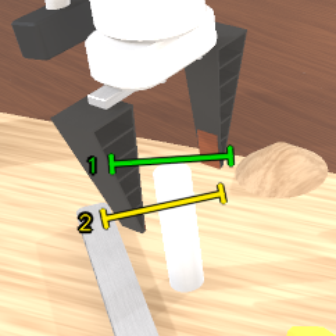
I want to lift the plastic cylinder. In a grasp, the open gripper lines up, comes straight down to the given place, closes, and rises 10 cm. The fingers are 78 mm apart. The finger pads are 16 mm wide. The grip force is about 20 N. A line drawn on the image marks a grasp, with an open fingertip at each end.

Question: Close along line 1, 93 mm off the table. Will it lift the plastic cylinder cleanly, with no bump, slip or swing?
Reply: No.
